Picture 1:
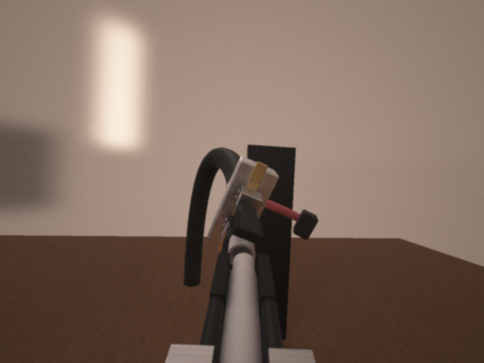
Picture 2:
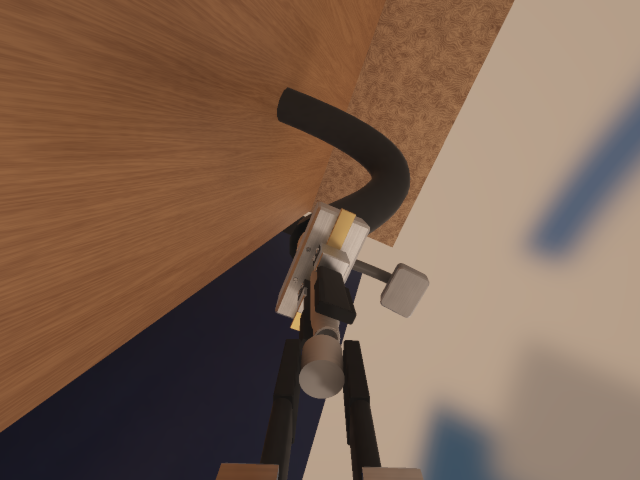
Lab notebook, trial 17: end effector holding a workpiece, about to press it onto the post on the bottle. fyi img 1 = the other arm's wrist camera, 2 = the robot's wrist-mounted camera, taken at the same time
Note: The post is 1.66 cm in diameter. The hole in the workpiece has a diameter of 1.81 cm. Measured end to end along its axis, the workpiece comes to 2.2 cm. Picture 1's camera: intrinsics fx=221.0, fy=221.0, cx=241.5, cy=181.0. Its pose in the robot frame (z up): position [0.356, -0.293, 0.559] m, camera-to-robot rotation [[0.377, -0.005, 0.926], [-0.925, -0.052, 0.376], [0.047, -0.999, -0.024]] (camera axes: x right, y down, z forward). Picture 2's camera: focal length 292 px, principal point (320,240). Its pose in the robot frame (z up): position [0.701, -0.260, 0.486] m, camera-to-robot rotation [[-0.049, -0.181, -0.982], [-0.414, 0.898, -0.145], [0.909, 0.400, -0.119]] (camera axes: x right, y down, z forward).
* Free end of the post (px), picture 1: (243,262)
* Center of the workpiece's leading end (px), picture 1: (241,256)
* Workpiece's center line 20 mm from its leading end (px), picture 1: (241,243)
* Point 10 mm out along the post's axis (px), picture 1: (243,254)
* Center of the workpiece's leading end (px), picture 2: (322,352)
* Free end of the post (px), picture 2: (326,338)
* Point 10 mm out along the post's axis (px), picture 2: (327,348)
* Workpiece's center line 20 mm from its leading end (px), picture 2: (321,376)
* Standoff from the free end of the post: 12 mm
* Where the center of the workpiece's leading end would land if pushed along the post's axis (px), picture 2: (321,340)
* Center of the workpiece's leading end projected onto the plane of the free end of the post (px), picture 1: (241,264)
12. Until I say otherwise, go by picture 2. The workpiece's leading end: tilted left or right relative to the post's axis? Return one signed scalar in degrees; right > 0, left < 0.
3
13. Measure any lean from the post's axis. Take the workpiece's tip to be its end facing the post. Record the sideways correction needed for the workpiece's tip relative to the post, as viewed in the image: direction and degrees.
Left, 3°
